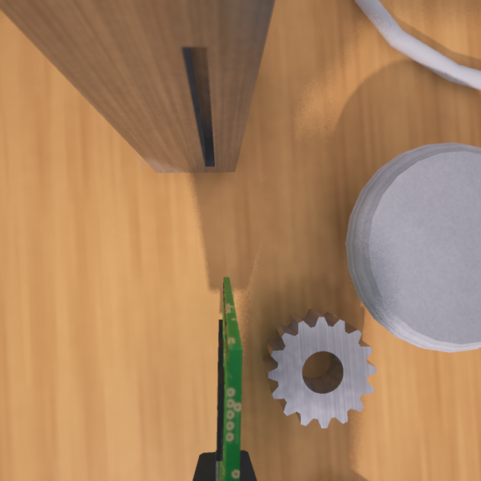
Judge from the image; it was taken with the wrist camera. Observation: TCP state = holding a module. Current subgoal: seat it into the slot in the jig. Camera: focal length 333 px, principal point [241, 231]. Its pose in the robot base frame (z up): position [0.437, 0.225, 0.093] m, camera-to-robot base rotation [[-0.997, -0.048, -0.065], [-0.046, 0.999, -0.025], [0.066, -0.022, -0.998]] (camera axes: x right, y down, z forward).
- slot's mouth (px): [205, 133]
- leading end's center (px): [229, 297]
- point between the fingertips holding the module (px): [223, 459]
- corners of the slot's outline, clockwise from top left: [181, 46], [206, 47], [214, 166], [205, 166]
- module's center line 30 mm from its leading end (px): [225, 454]
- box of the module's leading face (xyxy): [223, 276, 242, 346]
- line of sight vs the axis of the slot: 72.5°
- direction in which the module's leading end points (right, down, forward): [0.02, -1.00, -0.02]
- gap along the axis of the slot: 29 mm
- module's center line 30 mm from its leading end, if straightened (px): [232, 458]
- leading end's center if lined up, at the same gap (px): [208, 304]
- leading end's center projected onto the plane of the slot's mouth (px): [226, 143]

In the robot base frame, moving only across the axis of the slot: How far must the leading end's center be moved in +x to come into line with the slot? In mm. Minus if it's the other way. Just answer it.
+4

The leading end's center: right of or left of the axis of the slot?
right

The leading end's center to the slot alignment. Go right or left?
left

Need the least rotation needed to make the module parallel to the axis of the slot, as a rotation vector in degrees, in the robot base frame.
[2, 0, 2]

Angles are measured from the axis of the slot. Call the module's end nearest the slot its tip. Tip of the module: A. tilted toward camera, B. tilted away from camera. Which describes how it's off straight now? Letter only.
A

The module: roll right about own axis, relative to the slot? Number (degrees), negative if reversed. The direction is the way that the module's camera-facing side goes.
0.0

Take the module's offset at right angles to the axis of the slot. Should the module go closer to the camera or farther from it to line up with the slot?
Closer

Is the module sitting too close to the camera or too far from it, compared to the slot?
Too far
